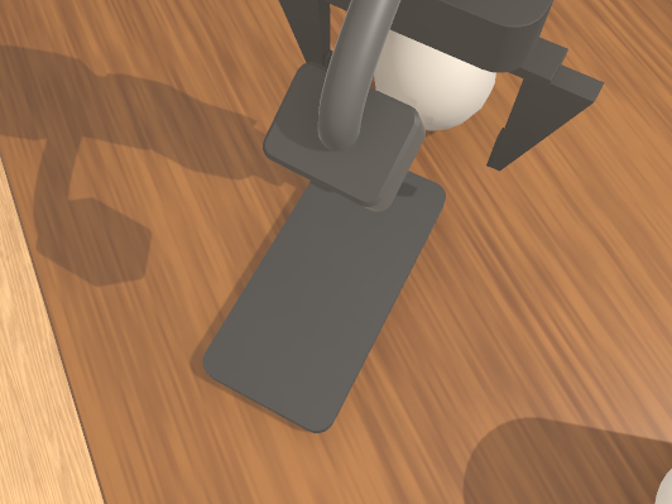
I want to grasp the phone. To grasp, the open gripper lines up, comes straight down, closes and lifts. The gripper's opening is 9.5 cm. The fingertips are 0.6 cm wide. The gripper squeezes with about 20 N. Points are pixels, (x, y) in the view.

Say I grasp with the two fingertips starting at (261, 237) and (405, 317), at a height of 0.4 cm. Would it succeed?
Yes.
